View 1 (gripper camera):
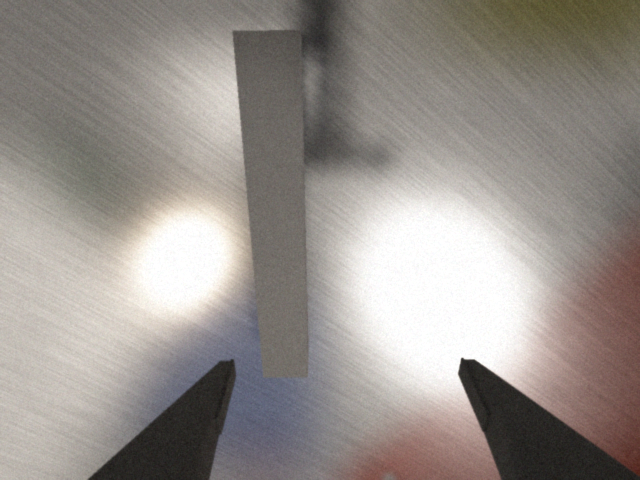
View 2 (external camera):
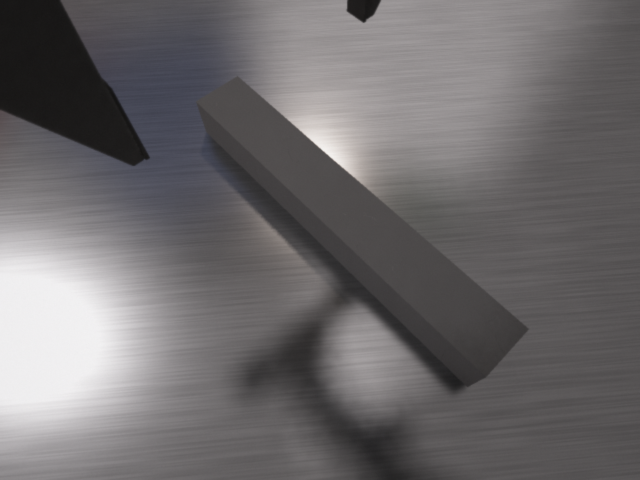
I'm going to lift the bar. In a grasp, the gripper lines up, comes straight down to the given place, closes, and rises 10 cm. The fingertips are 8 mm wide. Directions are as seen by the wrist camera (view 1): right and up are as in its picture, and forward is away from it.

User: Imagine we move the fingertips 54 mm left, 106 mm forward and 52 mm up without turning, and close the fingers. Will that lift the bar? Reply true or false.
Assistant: true

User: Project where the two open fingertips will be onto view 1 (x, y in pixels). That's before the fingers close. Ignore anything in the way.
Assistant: (185, 232) and (314, 231)

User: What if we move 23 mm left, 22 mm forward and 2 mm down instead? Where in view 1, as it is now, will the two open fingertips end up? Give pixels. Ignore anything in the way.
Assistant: (190, 356) and (385, 354)

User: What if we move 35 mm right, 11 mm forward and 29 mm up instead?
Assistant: (330, 285) and (538, 284)

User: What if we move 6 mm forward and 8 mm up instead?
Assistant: (238, 341) and (453, 339)

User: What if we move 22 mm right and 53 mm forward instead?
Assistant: (302, 333) and (465, 331)
